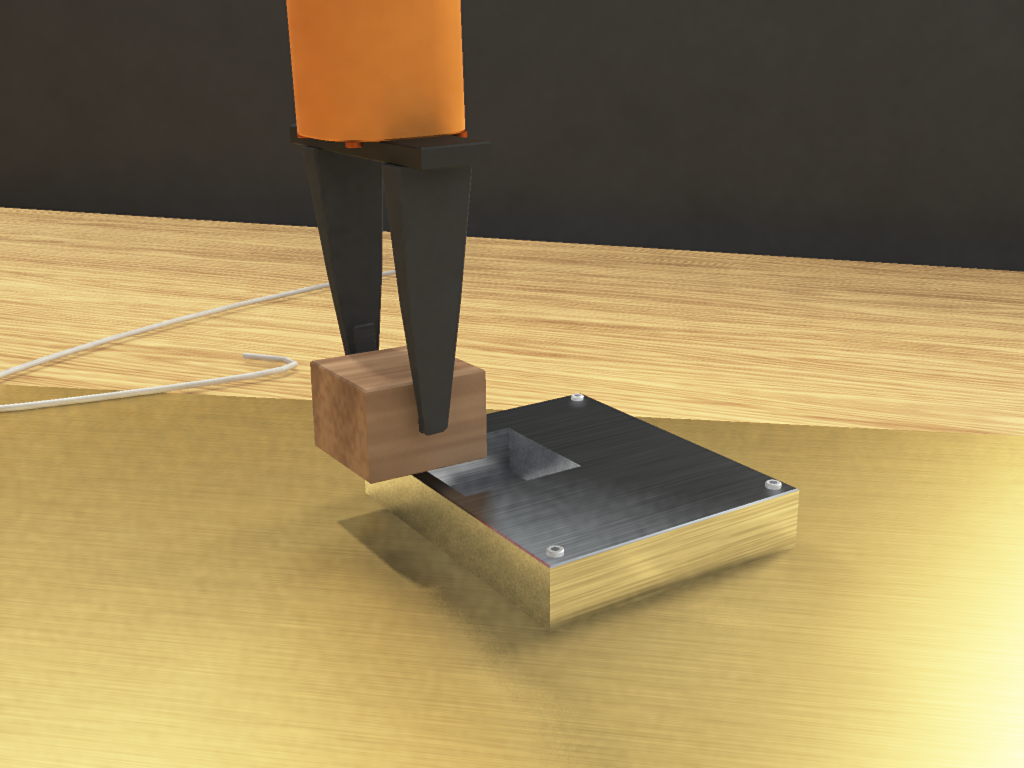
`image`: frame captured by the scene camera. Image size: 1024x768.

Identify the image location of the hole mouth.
[488, 459]

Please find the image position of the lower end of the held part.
[399, 452]

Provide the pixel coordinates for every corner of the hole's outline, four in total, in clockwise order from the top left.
[399, 453], [508, 427], [581, 466], [465, 496]

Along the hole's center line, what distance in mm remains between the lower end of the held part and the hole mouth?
3.5 mm

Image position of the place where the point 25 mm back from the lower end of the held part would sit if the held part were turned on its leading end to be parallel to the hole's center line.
[396, 378]

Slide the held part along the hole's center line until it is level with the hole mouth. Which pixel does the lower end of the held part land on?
[400, 462]

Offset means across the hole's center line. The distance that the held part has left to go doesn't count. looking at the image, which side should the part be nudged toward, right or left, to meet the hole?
right

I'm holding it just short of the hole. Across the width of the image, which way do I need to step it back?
To the right.

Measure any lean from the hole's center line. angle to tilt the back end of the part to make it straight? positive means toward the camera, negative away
+2°

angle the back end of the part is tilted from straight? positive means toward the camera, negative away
-2°

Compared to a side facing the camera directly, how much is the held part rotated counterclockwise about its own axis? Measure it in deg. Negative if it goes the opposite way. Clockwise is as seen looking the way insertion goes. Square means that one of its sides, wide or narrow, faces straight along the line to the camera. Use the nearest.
27
